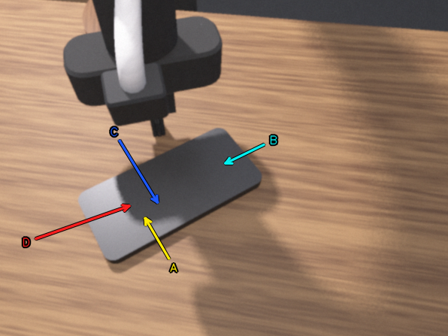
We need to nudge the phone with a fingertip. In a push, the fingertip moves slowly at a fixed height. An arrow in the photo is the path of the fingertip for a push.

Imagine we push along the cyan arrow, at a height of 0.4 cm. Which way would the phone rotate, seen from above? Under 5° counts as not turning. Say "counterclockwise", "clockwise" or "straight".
straight
